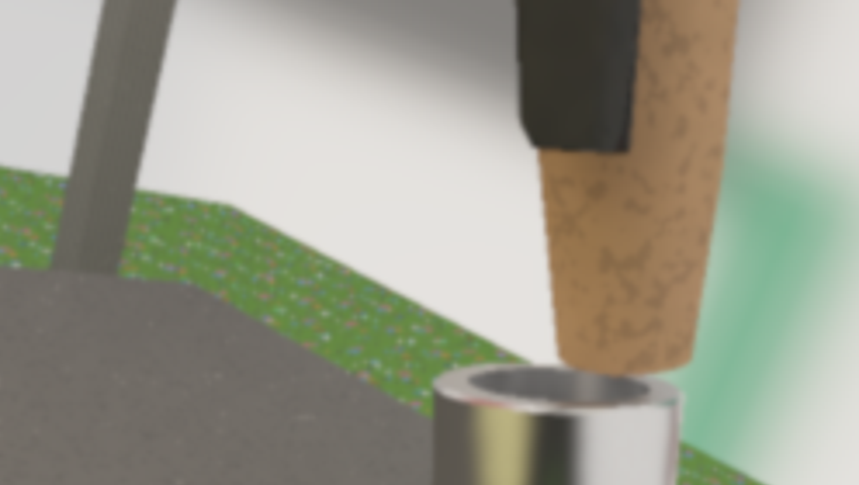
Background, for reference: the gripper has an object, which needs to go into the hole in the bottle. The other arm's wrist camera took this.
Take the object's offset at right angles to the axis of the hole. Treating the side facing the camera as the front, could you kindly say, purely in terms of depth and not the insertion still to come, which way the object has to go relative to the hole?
Toward the front
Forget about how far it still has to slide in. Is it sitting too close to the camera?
No
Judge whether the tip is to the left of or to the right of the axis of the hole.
Right
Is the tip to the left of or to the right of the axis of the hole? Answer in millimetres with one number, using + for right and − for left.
6
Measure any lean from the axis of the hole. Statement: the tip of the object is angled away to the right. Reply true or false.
true
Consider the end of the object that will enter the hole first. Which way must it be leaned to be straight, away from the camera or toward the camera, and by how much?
Toward the camera, 8°
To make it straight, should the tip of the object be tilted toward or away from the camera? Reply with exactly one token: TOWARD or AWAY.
TOWARD
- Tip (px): [624, 354]
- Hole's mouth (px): [558, 383]
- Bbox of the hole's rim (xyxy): [467, 367, 650, 402]
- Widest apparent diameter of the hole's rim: 183 px
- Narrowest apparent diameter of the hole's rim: 33 px
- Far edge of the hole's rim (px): [561, 368]
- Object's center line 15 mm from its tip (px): [629, 191]
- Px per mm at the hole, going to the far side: 1.9
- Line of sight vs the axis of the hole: 80 degrees
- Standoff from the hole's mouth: 3 mm
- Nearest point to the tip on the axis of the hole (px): [560, 356]
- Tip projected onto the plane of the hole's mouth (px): [622, 381]
